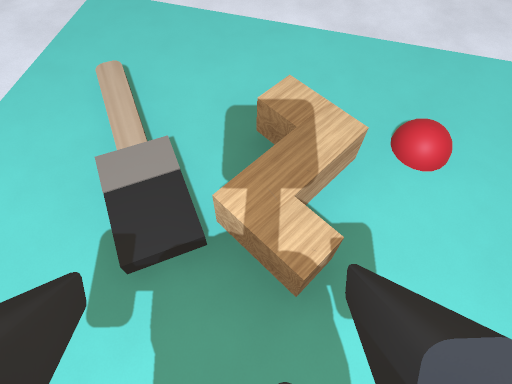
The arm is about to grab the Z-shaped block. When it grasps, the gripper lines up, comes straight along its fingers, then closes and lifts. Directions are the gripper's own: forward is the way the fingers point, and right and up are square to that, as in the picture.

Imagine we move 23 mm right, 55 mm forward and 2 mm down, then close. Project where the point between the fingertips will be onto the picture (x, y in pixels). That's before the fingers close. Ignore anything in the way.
[269, 223]

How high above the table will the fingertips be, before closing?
20 mm

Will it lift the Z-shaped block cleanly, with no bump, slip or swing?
Yes.
